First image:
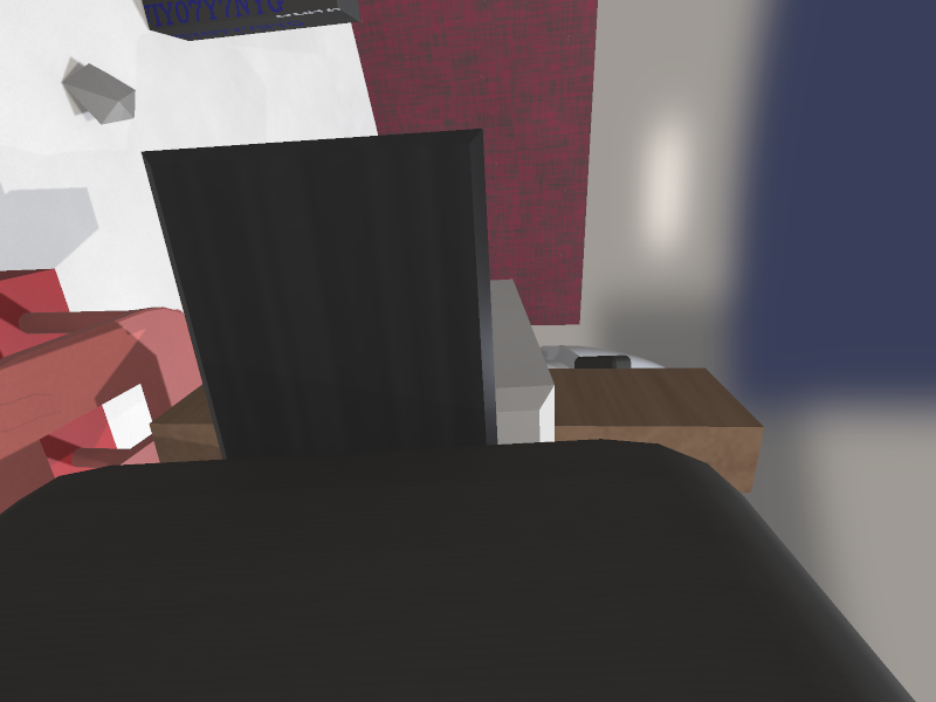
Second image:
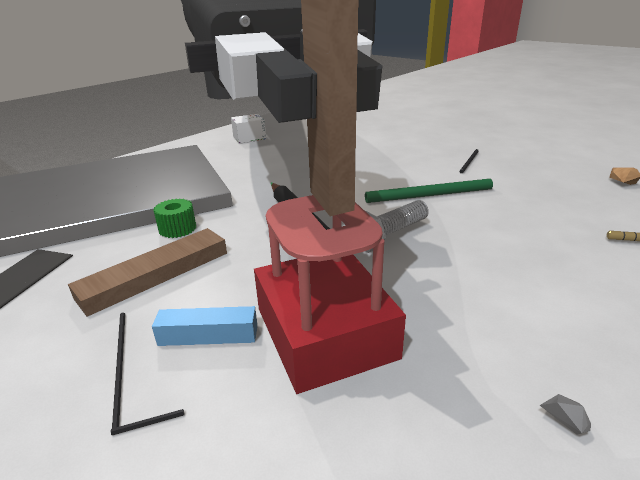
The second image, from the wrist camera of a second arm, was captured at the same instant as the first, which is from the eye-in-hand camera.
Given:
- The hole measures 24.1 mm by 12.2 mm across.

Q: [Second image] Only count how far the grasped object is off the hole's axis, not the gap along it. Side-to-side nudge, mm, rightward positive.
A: -1.9 mm

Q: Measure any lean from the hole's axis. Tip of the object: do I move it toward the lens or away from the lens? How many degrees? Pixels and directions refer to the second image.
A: Toward the lens, 5°

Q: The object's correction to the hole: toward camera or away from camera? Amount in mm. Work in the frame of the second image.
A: Away from camera, 7.0 mm.
